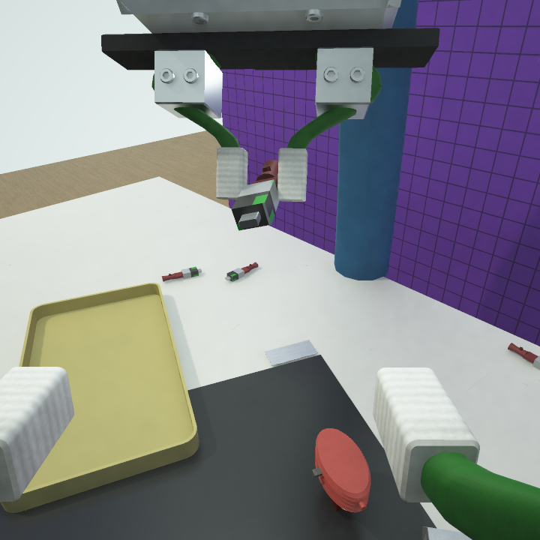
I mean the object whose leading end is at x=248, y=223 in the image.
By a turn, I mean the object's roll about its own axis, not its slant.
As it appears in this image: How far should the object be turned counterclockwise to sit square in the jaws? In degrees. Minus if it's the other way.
-14
